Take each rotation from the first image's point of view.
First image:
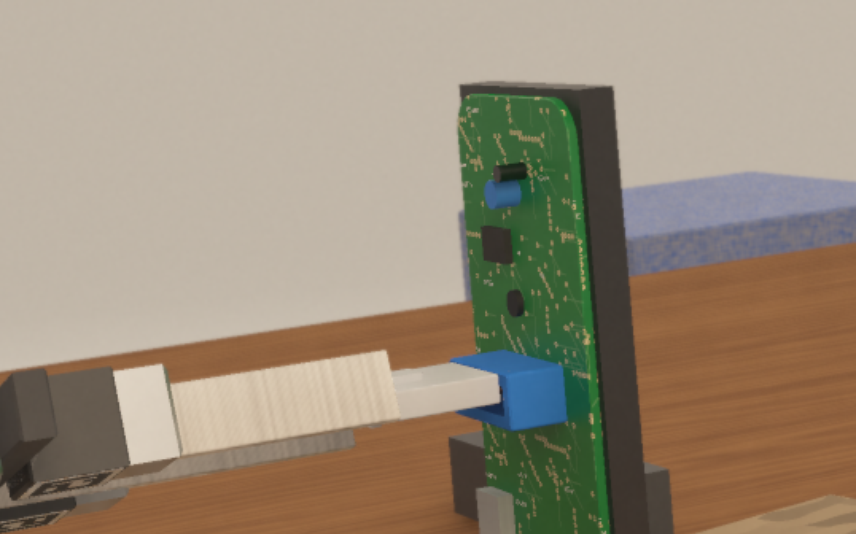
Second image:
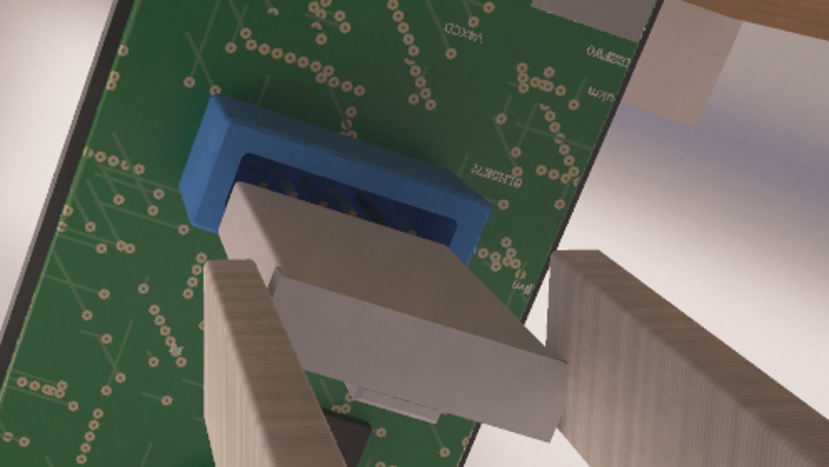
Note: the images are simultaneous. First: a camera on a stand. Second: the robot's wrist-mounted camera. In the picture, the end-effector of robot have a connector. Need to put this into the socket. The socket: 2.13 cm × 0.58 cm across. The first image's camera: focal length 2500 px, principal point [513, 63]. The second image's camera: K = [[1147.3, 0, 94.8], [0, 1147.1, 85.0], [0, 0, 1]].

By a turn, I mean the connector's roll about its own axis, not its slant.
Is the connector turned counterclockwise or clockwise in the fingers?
clockwise
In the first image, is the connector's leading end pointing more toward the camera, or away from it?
away
